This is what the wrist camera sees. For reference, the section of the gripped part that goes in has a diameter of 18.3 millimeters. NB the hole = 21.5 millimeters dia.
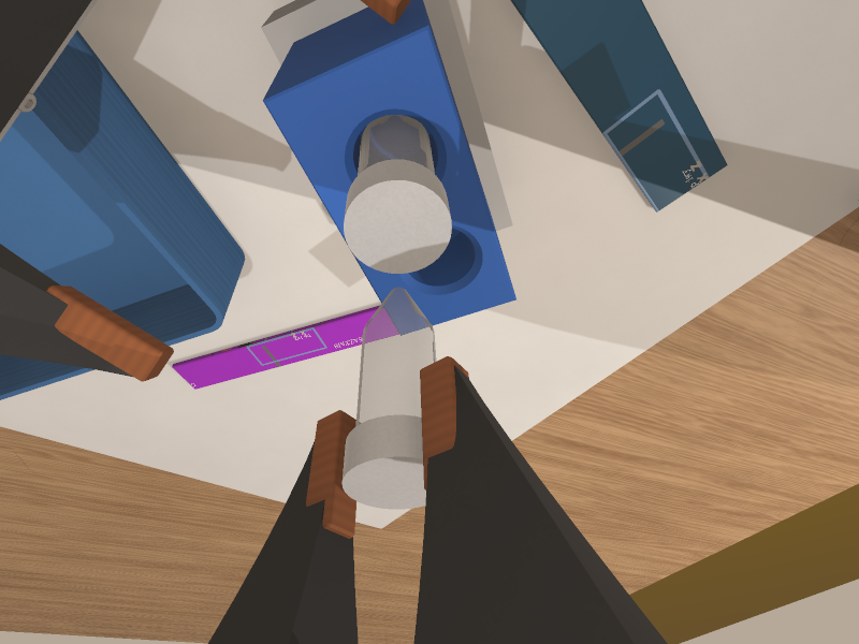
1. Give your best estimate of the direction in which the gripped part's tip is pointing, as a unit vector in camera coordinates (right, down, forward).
[-0.03, -0.71, 0.70]

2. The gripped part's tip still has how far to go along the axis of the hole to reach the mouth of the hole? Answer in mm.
12.3 mm

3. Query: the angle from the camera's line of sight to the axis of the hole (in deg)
36°

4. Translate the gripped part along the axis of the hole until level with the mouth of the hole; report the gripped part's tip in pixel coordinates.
(398,267)

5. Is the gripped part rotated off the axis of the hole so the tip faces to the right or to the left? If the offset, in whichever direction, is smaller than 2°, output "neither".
neither

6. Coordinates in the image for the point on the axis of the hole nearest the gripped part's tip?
(443,288)

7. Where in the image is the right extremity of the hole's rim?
(476,258)

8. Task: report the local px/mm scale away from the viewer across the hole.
2.8

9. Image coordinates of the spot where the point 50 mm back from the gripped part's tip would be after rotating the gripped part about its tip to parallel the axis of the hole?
(403,450)

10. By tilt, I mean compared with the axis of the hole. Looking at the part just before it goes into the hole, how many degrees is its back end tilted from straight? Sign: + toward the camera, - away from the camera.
-2°

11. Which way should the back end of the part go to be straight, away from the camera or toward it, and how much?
Toward the camera, 2 degrees.

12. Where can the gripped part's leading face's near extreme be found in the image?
(398,287)

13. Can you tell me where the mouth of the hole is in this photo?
(439,261)

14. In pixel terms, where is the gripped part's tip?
(398,293)

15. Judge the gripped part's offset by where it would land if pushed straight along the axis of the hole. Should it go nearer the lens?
Yes

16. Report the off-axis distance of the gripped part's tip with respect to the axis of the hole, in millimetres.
12.4 mm
